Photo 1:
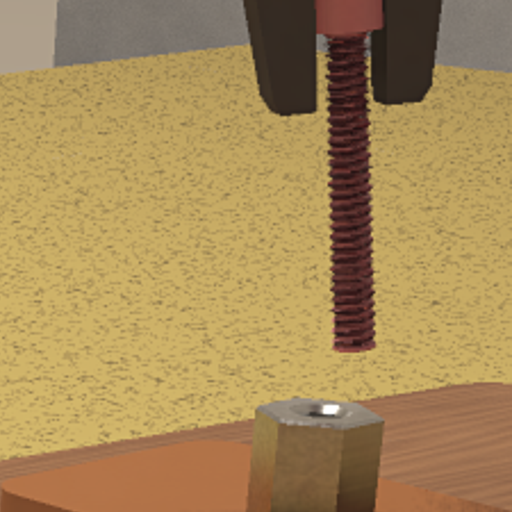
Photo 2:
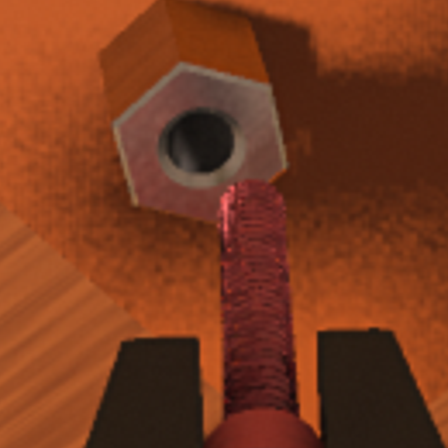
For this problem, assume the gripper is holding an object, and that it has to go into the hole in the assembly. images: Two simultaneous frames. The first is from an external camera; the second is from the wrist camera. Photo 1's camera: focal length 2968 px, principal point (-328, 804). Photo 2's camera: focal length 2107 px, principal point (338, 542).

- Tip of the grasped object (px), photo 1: (354, 348)
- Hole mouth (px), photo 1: (319, 410)
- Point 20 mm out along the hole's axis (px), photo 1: (337, 232)
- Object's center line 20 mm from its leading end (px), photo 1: (349, 166)
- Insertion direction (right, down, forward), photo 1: [-0.02, 0.93, 0.35]
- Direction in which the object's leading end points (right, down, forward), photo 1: [0.10, 0.94, 0.32]
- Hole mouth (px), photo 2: (201, 148)
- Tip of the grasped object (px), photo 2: (252, 207)
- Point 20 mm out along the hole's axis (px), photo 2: (236, 280)
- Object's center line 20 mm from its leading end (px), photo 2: (257, 342)
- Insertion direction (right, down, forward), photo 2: [-0.17, -0.60, 0.78]
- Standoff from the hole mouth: 7.4 mm
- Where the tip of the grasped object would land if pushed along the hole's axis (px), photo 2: (238, 161)
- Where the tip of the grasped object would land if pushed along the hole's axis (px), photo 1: (347, 414)
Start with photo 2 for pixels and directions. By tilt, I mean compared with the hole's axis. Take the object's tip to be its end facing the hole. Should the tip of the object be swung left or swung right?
It should be swung left.
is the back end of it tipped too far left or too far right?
left
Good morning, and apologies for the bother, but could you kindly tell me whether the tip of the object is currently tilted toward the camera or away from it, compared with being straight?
Away
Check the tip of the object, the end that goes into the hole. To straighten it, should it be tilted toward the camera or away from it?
Toward the camera
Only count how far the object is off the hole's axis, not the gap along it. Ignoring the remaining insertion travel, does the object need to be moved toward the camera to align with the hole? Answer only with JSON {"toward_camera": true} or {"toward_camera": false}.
{"toward_camera": true}
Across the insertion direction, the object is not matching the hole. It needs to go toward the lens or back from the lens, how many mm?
Toward the lens, 1.9 mm.
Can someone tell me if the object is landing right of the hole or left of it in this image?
It's landing right of it.
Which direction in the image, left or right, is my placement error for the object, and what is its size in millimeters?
Right, 2.5 mm
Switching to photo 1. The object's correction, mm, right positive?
-3.1 mm
